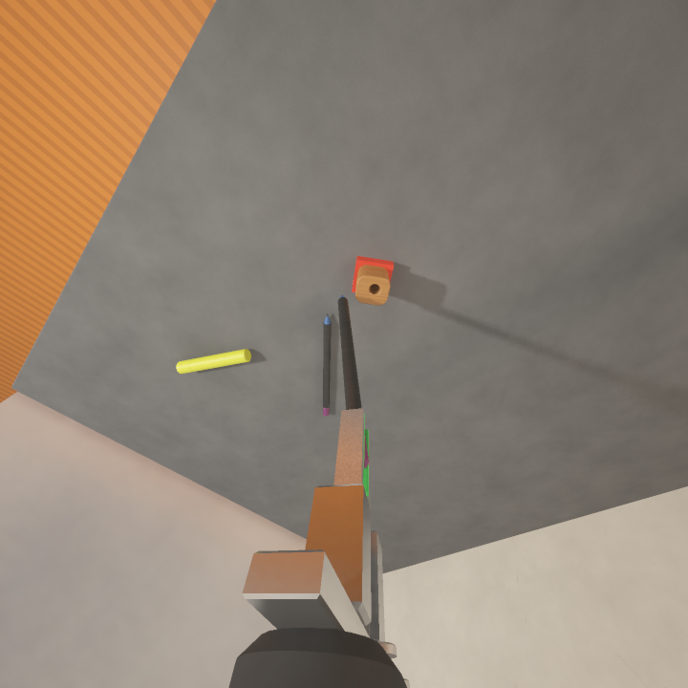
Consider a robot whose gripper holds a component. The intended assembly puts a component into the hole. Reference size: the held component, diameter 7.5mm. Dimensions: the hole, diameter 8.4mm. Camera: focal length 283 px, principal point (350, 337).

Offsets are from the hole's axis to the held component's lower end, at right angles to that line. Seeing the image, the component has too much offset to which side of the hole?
The left

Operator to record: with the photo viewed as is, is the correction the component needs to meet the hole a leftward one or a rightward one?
Rightward

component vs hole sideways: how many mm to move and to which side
24.8 mm, right

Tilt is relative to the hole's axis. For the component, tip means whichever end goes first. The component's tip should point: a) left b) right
b

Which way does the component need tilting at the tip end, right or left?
Right

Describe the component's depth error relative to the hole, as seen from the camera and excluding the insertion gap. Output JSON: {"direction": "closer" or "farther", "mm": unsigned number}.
{"direction": "farther", "mm": 5.0}

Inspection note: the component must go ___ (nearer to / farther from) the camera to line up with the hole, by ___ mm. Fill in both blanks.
Nearer to, 5.0 mm

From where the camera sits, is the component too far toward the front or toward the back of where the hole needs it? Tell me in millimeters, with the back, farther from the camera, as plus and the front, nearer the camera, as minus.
+5.0 mm

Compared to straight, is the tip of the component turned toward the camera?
Yes
